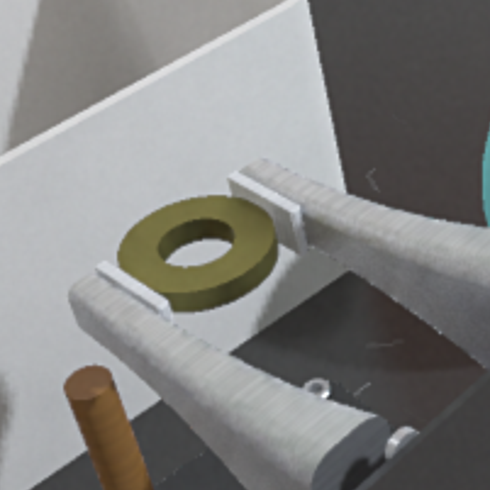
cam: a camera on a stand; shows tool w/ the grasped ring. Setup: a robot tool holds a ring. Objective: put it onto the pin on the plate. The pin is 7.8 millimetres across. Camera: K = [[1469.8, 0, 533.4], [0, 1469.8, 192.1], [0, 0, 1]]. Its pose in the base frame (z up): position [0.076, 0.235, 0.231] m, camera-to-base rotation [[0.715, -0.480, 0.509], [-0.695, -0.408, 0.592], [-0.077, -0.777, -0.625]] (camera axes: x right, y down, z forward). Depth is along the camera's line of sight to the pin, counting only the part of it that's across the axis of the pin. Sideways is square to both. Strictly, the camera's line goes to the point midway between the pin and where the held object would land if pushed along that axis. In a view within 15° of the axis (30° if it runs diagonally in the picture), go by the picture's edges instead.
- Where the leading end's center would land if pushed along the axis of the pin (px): [222, 335]
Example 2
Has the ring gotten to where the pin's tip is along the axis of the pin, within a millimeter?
No
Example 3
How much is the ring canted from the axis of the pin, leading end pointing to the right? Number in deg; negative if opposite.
-1.3
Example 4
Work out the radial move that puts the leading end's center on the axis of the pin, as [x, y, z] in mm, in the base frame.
[-21.3, 7.7, 0.0]
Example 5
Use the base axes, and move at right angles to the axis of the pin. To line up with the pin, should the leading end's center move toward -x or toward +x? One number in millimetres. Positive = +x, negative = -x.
-21
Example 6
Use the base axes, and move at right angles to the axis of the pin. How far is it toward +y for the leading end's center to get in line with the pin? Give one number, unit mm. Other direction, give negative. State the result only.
+8
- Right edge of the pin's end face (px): [111, 374]
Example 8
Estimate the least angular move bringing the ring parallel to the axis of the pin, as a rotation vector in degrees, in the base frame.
[2, -2, 0]
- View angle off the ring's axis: 53.4 degrees
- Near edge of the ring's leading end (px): [220, 308]
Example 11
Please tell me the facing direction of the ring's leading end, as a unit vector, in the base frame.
[-0.04, -0.03, -1.00]
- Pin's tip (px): [87, 382]
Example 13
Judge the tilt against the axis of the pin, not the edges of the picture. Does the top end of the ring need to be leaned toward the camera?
Yes
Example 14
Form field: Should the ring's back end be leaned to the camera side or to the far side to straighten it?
The back end should be leaned 2.2° to the camera side.
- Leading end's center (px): [202, 263]
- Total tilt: 2.6 degrees
